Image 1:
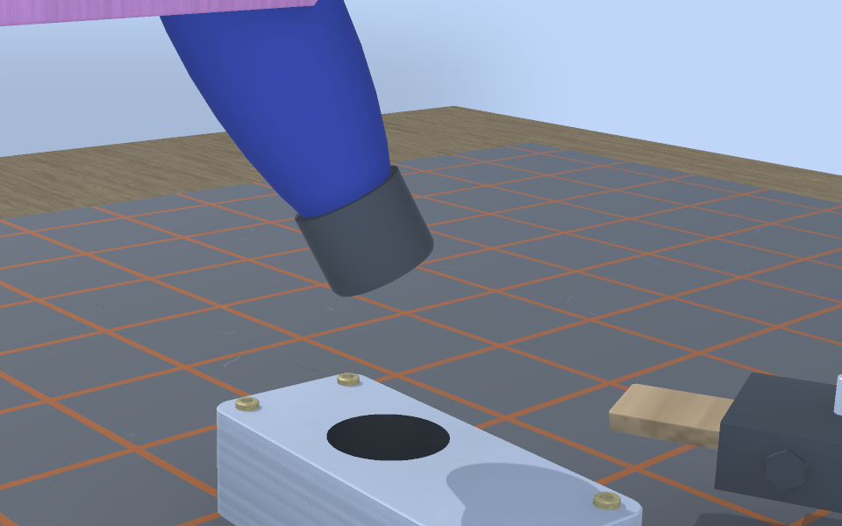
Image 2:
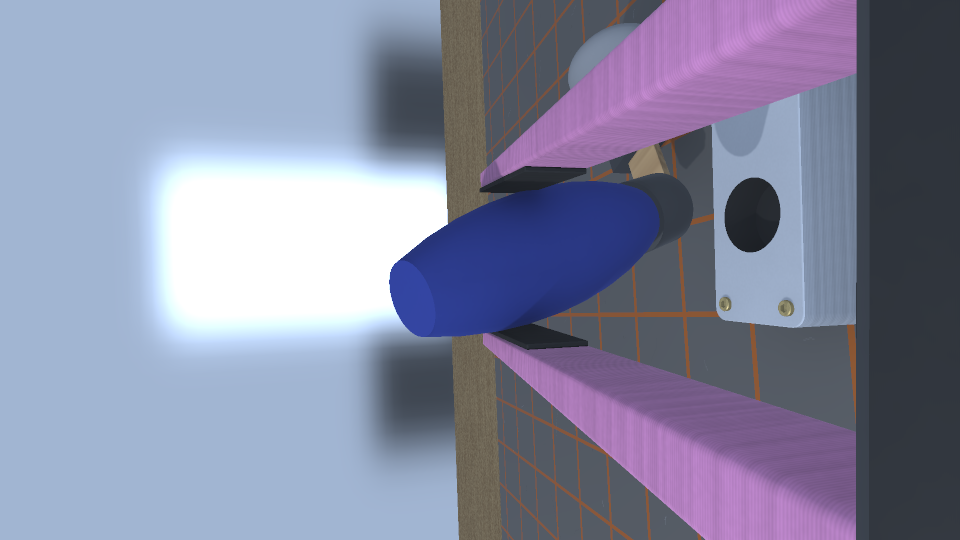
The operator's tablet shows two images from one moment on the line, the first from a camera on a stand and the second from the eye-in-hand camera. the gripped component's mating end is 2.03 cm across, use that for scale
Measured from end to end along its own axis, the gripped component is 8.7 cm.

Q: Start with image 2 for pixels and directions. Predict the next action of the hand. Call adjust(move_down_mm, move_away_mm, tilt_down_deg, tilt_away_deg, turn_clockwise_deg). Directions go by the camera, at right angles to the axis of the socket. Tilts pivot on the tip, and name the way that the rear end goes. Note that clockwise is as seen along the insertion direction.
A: adjust(1.9, 2.7, -12, 25, 0)
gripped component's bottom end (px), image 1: [384, 268]
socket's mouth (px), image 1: [388, 436]
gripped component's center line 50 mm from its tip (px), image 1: [255, 15]
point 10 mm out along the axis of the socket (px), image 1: [389, 386]
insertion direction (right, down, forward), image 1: [-0.03, 0.97, 0.26]
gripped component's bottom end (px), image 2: [661, 207]
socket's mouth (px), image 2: [750, 215]
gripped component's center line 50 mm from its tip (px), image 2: [544, 250]
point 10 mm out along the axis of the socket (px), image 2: [723, 214]
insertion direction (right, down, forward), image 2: [0.96, -0.02, 0.26]
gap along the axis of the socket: 33.4 mm
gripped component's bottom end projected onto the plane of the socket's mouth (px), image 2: [757, 208]
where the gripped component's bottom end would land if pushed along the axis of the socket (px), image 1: [380, 442]
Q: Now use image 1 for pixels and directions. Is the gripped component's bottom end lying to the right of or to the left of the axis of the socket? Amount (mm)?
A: left, 1.3 mm
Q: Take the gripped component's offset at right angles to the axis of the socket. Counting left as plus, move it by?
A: -1.3 mm
